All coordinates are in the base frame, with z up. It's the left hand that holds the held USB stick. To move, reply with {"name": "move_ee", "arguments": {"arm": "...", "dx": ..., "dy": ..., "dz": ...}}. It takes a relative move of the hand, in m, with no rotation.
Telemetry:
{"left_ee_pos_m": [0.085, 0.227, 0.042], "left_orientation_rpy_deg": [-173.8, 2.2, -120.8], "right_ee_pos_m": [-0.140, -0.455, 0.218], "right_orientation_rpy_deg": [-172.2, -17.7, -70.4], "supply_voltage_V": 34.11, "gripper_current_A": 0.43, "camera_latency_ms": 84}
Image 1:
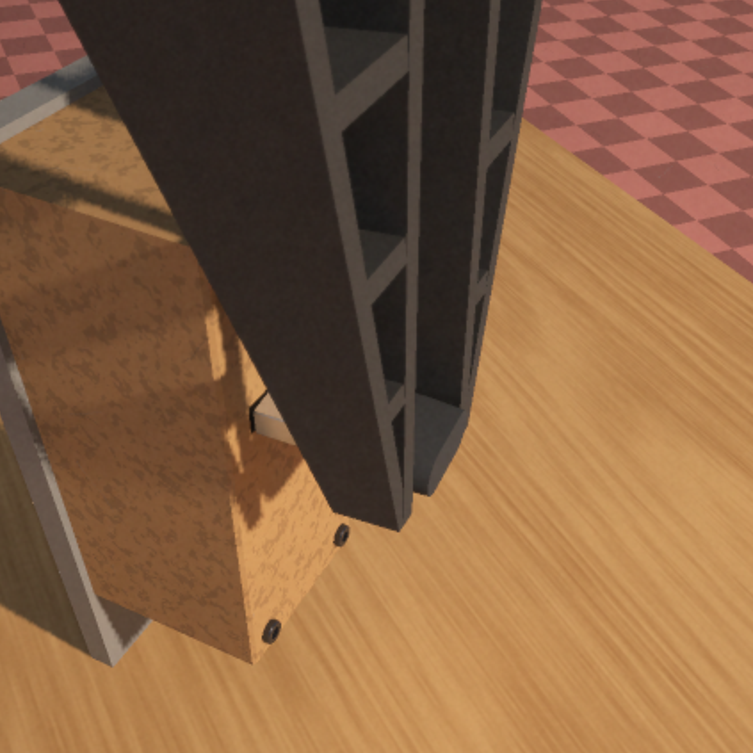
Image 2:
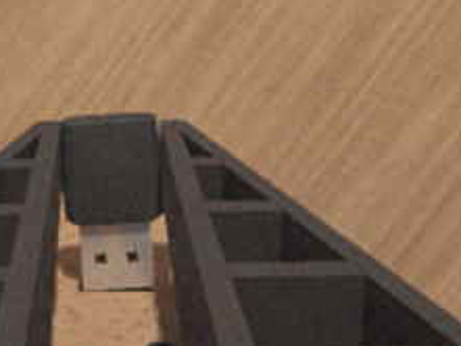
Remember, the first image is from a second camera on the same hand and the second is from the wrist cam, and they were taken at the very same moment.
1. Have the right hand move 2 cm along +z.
{"name": "move_ee", "arguments": {"arm": "right", "dx": 0.000, "dy": 0.000, "dz": 0.020}}
